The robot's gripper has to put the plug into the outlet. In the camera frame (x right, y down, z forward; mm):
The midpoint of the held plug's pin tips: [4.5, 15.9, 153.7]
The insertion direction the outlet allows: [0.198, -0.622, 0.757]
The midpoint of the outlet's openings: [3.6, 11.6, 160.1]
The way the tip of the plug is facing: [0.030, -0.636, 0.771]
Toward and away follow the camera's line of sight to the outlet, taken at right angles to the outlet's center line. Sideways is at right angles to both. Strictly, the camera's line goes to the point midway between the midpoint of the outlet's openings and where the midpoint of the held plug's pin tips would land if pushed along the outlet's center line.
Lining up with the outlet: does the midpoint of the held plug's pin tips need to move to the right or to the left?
Left
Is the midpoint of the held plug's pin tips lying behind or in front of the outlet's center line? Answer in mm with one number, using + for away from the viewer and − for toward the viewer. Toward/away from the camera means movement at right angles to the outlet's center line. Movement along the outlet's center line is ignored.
-1
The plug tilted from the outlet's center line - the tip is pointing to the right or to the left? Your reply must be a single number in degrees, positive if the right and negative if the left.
-10
